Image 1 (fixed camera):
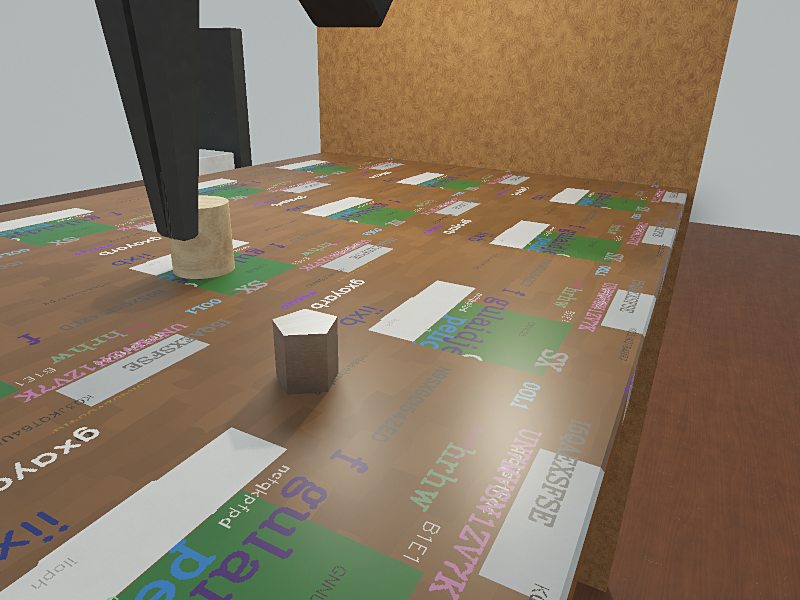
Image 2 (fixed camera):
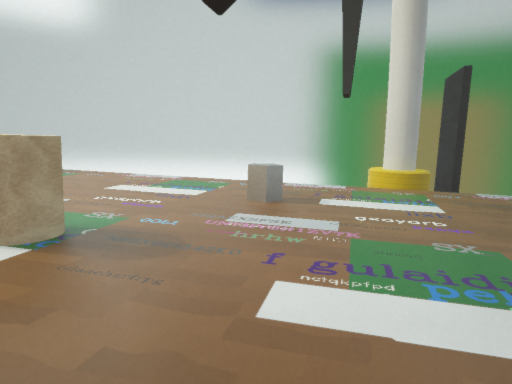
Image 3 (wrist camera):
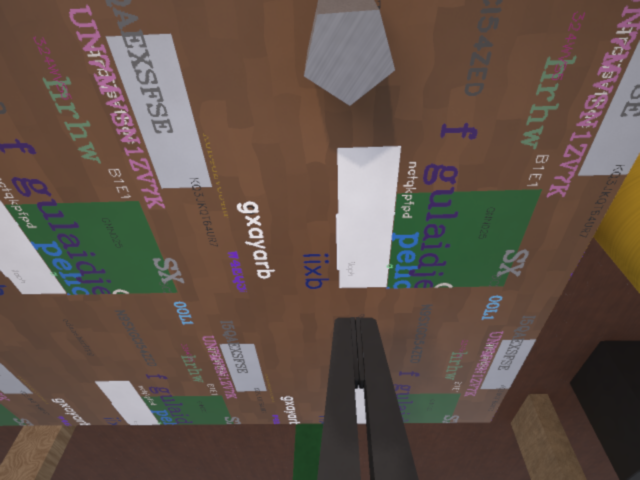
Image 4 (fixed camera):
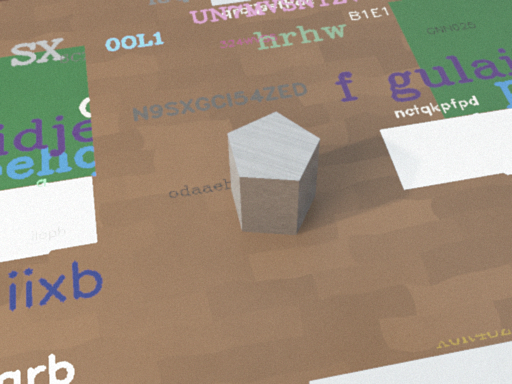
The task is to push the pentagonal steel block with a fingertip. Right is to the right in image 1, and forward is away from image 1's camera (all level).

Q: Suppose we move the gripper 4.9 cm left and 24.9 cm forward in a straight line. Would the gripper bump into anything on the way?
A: No.
